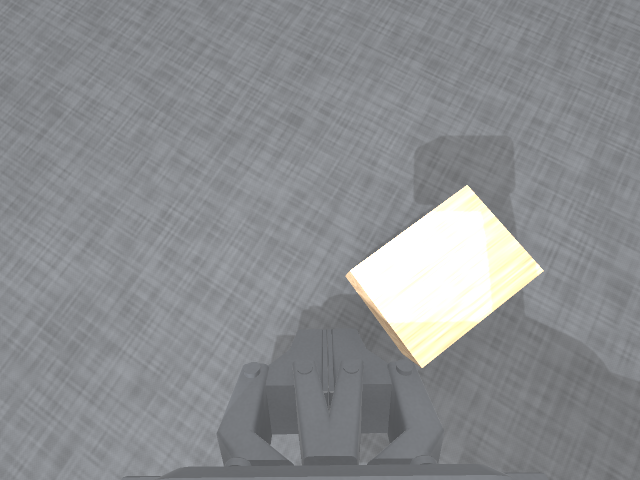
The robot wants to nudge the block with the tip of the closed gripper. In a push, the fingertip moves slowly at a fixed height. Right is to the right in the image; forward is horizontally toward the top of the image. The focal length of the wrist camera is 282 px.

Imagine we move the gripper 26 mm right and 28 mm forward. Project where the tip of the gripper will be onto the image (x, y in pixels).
[395, 273]

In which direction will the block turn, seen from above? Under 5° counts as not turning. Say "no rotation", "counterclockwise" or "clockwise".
clockwise

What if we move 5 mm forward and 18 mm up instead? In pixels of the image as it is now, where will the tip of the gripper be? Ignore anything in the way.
[327, 344]

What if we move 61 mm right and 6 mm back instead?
[496, 370]
